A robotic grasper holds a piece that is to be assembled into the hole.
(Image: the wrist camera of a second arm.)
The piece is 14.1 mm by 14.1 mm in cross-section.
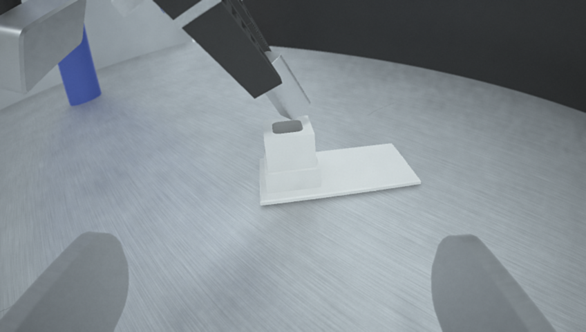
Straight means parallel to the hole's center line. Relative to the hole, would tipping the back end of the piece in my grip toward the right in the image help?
Yes
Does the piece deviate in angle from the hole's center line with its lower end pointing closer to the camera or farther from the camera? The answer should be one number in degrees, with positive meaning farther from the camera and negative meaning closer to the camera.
18
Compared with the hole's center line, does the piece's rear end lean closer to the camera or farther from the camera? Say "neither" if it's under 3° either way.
Closer
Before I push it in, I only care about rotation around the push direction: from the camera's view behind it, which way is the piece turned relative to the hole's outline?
Counterclockwise
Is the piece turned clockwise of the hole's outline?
No.
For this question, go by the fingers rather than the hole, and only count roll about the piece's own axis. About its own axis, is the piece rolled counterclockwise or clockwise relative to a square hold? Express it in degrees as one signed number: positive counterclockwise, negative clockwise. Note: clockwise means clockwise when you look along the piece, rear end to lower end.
32
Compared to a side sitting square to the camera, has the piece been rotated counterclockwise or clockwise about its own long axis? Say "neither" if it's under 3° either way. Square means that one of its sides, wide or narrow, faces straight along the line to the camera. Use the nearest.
Counterclockwise
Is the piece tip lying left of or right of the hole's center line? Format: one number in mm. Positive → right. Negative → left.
5.0
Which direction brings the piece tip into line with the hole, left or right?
Left
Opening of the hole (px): (287,126)
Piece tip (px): (295,108)
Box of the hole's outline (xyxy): [271, 119, 303, 134]
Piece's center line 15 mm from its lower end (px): (281,87)
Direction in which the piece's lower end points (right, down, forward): [0.46, 0.57, 0.69]
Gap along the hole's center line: 10.2 mm
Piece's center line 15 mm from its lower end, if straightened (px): (292,80)
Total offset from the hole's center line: 5.0 mm
